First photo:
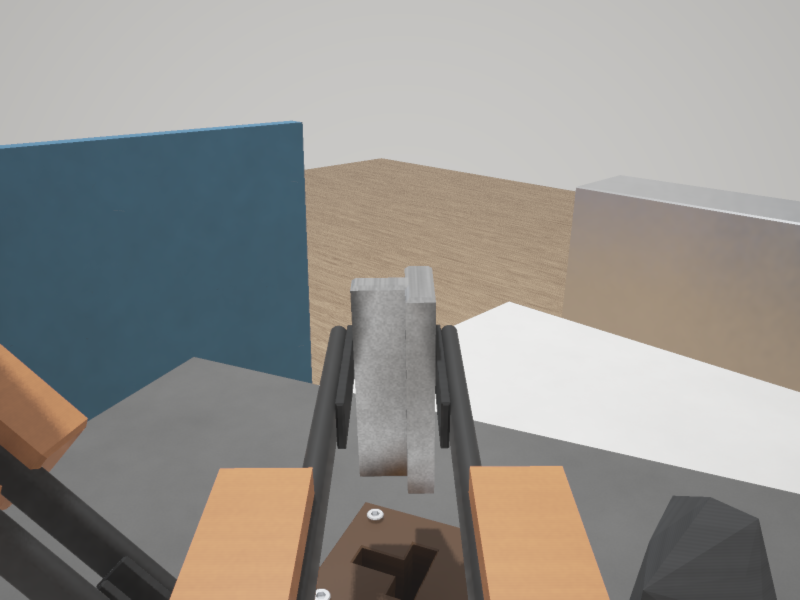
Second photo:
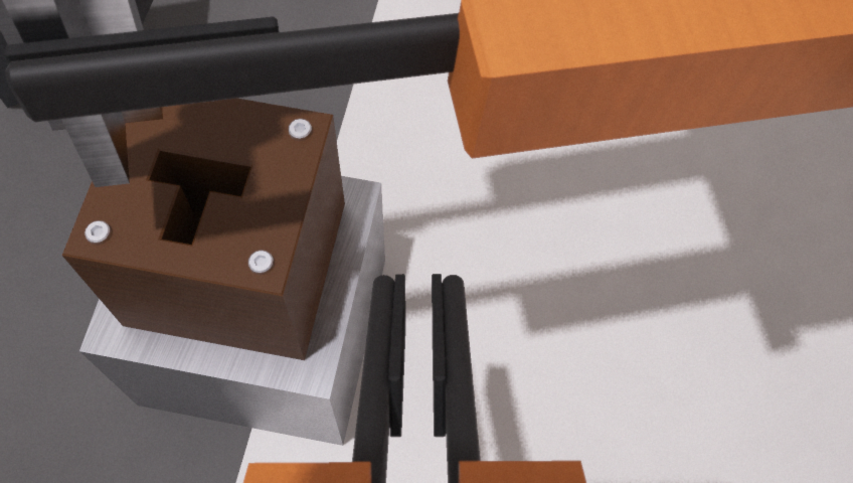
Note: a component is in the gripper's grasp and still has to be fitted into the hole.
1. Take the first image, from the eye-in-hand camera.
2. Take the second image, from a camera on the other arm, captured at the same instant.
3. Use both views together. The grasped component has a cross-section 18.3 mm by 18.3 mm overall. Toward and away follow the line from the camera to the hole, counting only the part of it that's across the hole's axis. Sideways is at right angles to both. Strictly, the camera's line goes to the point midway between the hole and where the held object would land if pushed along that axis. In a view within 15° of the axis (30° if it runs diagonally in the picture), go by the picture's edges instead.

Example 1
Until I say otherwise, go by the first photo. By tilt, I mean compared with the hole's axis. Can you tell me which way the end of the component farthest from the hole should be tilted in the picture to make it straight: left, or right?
Right
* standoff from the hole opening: 22 mm
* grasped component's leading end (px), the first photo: [396, 471]
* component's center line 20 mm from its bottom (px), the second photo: [82, 73]
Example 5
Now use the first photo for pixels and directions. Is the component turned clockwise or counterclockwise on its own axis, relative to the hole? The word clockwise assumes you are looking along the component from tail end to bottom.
counterclockwise
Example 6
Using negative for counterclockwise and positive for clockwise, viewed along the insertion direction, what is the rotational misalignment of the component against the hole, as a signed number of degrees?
-21.9°
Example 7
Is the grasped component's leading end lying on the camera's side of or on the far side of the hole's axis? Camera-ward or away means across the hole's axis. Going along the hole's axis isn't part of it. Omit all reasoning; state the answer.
far side
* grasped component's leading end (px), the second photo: [110, 141]
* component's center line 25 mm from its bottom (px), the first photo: [394, 389]
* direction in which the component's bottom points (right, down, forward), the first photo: [0.01, 0.90, 0.44]
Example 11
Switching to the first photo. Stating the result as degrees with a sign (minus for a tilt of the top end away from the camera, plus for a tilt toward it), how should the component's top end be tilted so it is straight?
-4.8°
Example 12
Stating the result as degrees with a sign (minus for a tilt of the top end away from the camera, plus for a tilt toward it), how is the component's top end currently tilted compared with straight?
+4.8°
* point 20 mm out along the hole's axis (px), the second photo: [165, 144]
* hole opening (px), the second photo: [190, 198]
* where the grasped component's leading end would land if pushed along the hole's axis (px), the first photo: [395, 540]
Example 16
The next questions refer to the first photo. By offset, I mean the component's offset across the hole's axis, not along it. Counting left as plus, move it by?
1 mm
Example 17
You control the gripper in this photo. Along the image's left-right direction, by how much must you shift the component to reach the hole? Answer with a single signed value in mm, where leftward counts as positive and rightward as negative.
+1 mm
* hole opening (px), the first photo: [390, 564]
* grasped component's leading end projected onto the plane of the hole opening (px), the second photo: [144, 200]
